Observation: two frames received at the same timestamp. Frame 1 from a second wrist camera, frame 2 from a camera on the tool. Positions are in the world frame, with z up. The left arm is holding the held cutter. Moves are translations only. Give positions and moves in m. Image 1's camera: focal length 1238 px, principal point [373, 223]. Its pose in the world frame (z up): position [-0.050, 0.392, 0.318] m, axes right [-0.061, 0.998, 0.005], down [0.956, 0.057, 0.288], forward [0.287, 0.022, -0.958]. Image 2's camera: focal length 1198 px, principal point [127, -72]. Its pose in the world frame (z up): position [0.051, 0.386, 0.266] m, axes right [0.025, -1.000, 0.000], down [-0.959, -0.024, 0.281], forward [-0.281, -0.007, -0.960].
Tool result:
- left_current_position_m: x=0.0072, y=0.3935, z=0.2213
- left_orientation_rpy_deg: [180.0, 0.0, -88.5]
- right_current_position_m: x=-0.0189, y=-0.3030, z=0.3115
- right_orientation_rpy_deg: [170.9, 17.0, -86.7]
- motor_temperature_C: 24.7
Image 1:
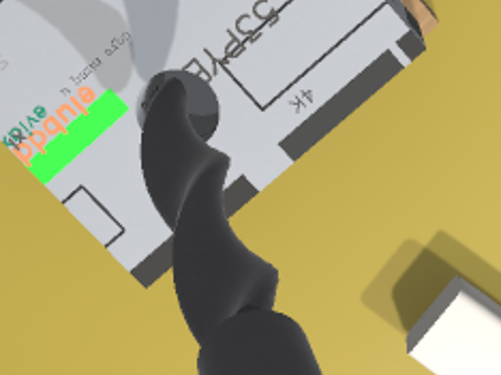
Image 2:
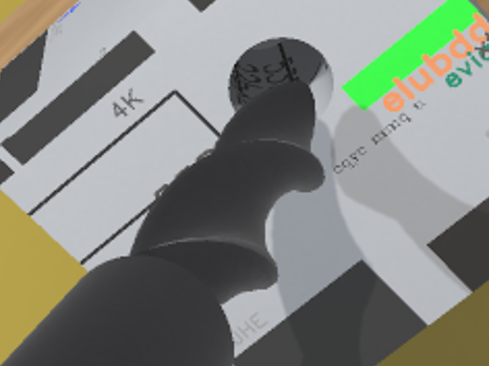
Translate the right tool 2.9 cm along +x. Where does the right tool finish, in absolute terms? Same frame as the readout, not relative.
x=0.0101, y=-0.3030, z=0.3115

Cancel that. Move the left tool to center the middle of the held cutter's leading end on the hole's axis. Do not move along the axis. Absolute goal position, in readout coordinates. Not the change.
x=0.0086, y=0.3936, z=0.2213
